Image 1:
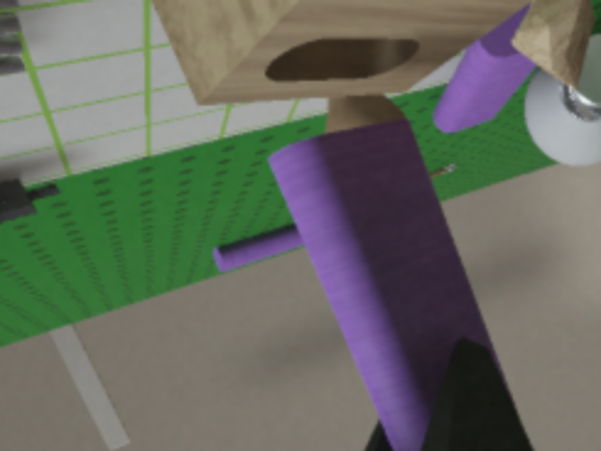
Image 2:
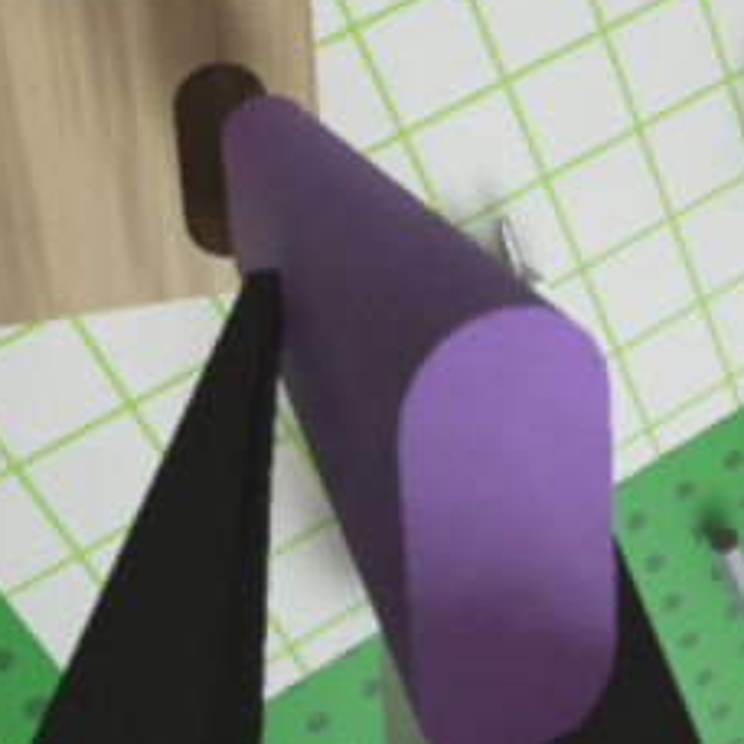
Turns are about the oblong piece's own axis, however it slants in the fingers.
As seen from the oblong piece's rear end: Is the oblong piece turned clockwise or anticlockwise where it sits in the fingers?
Anticlockwise

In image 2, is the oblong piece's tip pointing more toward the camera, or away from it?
Away

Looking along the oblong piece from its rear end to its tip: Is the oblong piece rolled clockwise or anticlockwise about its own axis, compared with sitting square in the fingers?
Anticlockwise
